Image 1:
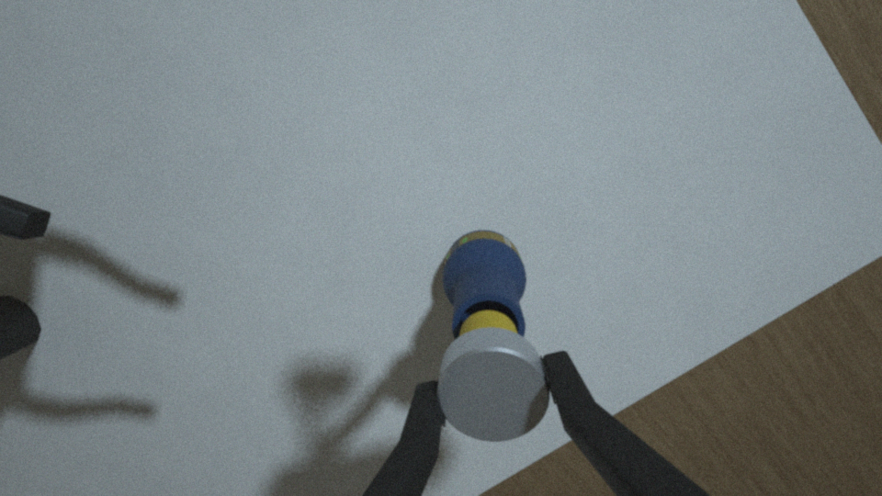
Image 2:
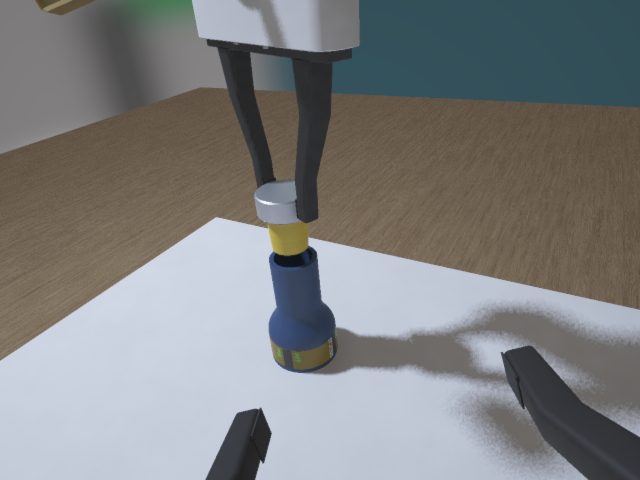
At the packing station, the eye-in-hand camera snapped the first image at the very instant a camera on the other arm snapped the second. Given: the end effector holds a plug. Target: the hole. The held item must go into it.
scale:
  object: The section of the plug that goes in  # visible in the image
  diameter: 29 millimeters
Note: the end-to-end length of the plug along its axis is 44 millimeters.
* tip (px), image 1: (488, 336)
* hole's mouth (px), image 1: (488, 327)
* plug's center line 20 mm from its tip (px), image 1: (490, 360)
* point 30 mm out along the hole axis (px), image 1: (491, 361)
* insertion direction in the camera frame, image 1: [0.07, -0.28, 0.96]
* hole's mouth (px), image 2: (293, 256)
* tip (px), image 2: (290, 245)
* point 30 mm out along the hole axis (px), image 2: (288, 221)
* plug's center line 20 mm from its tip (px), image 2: (287, 221)
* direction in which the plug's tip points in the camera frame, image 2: [0.07, 0.86, 0.51]
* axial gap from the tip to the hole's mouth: 10 mm
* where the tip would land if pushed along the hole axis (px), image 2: (292, 257)
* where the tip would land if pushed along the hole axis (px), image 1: (487, 326)
